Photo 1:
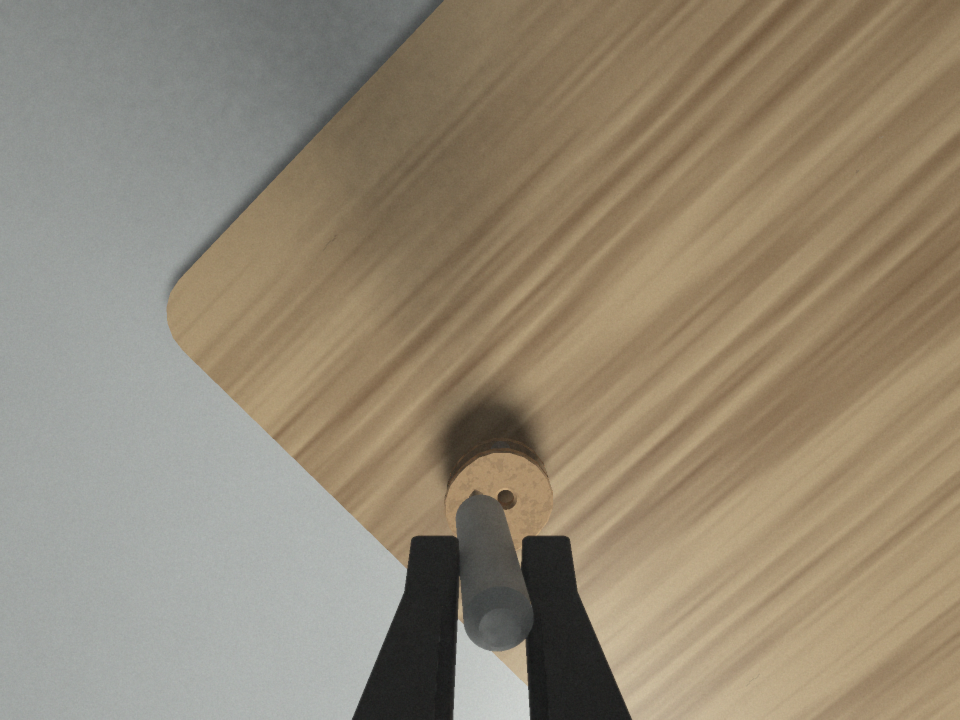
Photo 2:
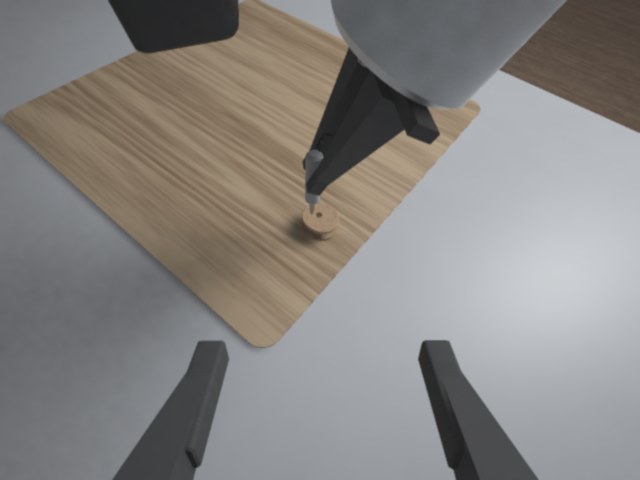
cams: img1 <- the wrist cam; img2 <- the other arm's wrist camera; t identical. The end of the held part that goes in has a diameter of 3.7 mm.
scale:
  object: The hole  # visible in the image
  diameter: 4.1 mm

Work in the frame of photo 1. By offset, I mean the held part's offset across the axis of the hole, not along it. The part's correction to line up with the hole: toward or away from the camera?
Away

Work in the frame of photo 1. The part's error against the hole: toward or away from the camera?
Toward

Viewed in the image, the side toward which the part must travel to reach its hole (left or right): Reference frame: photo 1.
Right

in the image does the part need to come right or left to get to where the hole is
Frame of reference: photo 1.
right

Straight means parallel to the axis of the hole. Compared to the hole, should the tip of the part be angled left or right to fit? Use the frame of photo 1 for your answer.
Right.

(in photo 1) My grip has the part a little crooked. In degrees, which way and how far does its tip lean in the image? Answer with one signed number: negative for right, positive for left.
5°

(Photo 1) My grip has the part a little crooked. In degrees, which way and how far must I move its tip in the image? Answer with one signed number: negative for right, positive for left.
-5°
